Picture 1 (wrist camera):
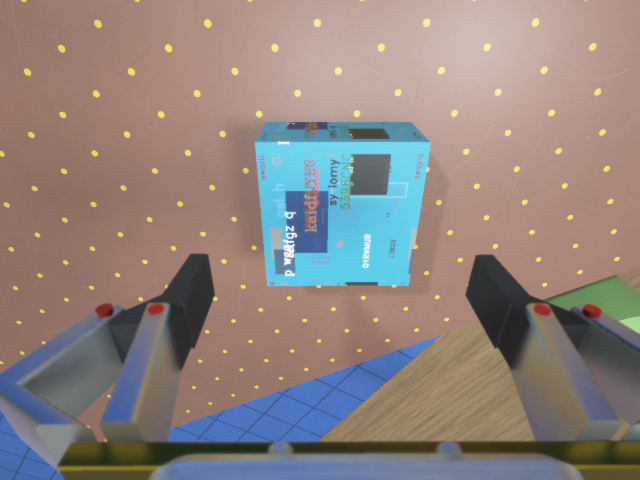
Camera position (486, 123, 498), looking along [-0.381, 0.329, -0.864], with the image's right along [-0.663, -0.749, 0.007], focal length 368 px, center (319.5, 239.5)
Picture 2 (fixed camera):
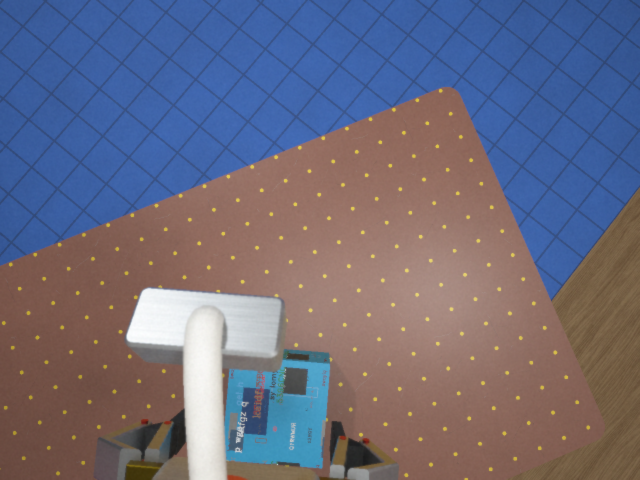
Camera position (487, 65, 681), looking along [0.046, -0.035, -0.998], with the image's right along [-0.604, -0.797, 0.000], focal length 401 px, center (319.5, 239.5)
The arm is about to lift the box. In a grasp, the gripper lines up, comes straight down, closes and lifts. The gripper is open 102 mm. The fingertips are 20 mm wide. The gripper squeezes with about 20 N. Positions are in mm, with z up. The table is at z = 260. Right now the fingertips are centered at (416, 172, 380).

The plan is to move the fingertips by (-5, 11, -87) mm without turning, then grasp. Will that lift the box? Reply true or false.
false
